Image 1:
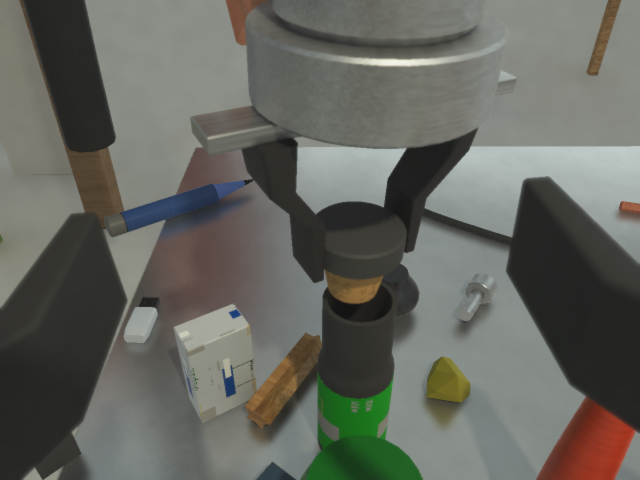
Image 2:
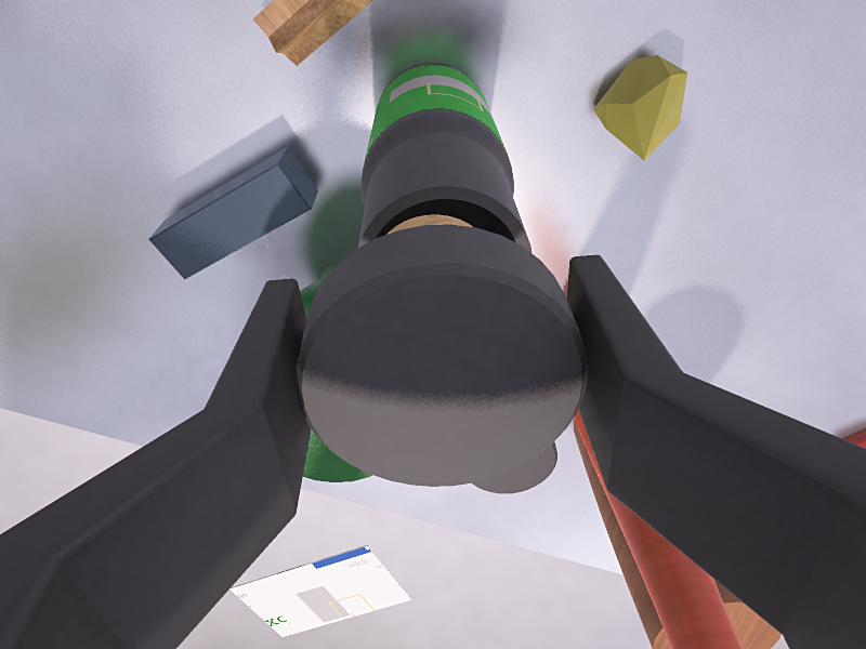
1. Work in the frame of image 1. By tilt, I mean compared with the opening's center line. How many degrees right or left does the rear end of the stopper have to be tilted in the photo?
2° left.
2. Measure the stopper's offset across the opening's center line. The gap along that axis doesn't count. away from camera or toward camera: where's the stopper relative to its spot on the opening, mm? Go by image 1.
away from camera, 1.7 mm
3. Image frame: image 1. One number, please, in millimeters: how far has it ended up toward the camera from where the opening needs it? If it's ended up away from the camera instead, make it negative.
-1.7 mm
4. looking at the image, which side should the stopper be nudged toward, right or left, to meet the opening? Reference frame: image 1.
right
